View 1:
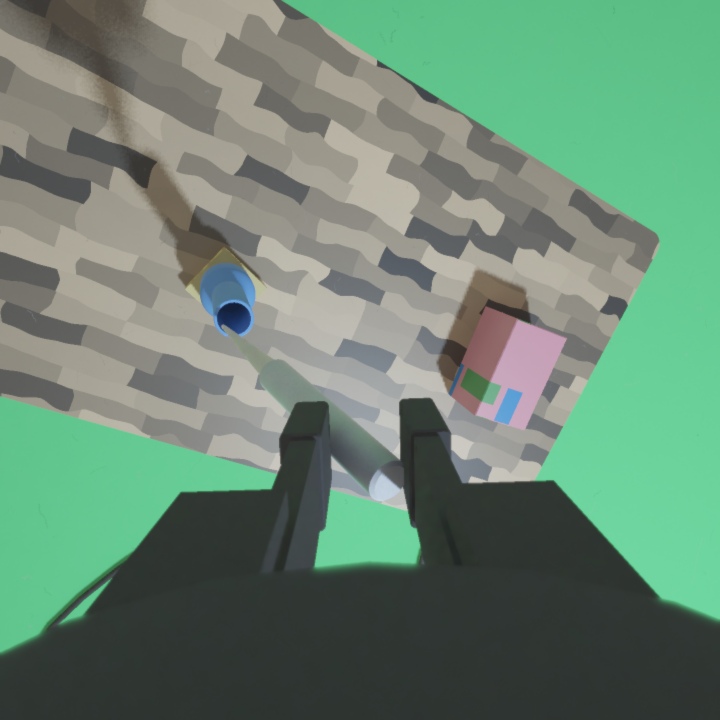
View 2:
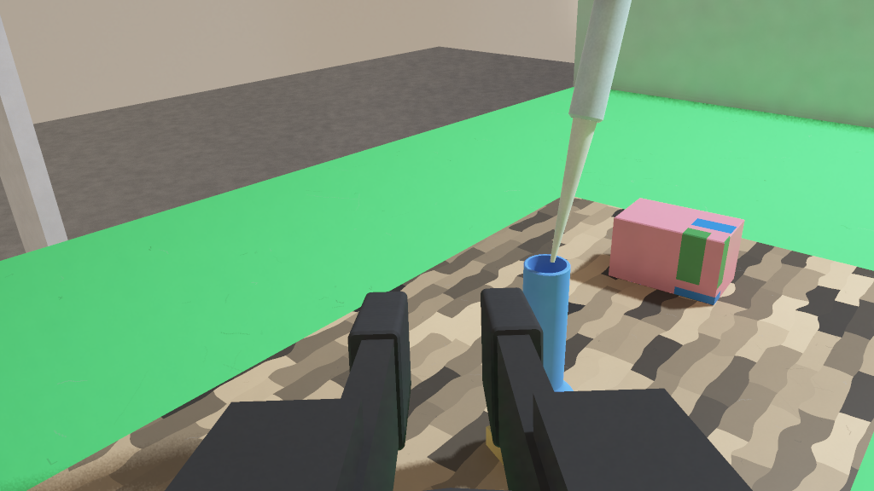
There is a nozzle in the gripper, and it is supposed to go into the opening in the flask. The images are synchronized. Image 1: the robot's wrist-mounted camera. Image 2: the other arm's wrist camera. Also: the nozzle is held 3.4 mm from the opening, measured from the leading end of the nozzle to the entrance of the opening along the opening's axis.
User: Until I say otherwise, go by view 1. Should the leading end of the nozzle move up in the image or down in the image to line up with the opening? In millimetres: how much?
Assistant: up, 2 mm
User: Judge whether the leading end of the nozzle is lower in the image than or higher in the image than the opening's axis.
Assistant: lower
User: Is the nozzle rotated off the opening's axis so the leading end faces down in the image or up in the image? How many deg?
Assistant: up, 8°
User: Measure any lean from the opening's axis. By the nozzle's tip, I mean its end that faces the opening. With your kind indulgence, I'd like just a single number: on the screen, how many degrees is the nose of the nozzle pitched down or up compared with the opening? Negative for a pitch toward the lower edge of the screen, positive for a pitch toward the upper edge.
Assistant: +8°
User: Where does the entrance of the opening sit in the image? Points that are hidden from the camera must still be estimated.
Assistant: (234, 318)
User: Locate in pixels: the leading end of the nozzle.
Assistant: (223, 326)
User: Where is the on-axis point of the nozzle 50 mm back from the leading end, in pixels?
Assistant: (273, 373)
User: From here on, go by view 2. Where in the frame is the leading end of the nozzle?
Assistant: (552, 262)
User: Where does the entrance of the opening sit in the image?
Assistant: (547, 264)
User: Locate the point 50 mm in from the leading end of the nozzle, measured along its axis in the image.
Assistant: (584, 121)
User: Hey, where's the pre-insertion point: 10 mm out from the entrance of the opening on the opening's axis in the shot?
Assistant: (548, 239)
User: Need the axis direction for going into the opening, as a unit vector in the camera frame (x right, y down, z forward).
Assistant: [0.03, 0.90, 0.43]
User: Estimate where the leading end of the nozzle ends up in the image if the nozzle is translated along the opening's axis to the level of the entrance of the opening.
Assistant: (551, 270)
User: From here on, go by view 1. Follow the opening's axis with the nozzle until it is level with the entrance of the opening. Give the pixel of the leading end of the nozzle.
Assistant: (222, 324)
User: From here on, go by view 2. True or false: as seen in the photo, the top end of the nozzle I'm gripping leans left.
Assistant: False
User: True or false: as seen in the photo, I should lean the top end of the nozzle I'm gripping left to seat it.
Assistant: True
